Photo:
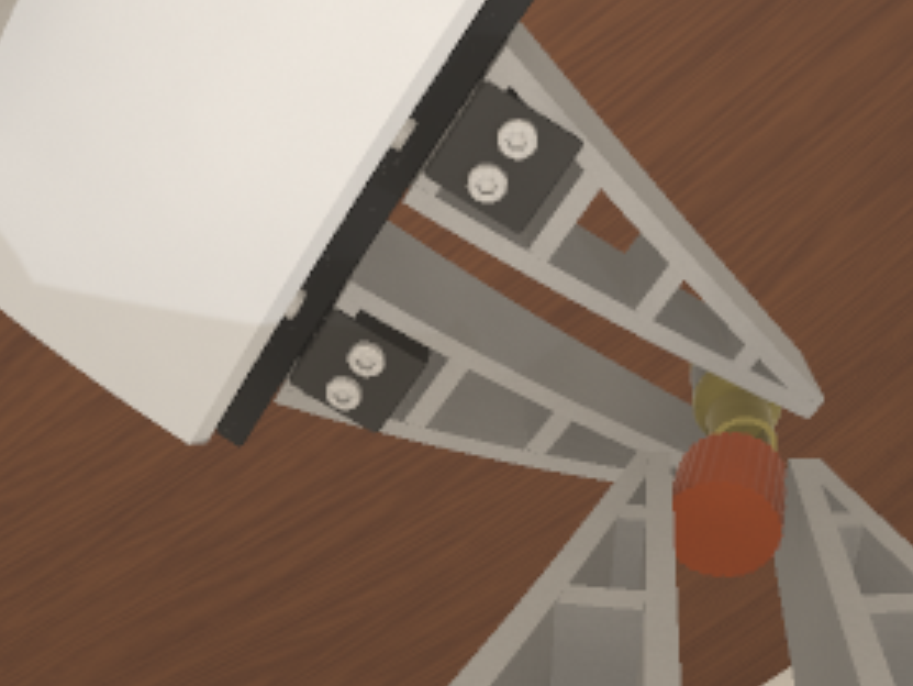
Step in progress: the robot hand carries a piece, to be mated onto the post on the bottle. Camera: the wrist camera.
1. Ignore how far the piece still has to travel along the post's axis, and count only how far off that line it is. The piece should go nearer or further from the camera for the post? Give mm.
Further, 1.4 mm.
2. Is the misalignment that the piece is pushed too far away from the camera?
No
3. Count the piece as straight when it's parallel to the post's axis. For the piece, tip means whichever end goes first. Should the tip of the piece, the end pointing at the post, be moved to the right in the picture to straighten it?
No
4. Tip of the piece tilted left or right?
Right
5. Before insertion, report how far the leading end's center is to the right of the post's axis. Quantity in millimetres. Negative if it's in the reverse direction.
-2.4
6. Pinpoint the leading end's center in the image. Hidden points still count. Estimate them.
(732, 478)
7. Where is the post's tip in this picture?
(743, 446)
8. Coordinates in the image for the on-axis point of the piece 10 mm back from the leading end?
(725, 512)
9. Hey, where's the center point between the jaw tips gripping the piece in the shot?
(723, 503)
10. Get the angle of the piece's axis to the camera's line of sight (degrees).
31
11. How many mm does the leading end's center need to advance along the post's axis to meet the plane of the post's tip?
11.8 mm
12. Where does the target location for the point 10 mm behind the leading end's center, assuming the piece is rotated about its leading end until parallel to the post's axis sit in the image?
(736, 514)
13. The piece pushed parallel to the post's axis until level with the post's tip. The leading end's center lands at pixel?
(728, 441)
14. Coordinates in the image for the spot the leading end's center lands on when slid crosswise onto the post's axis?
(748, 483)
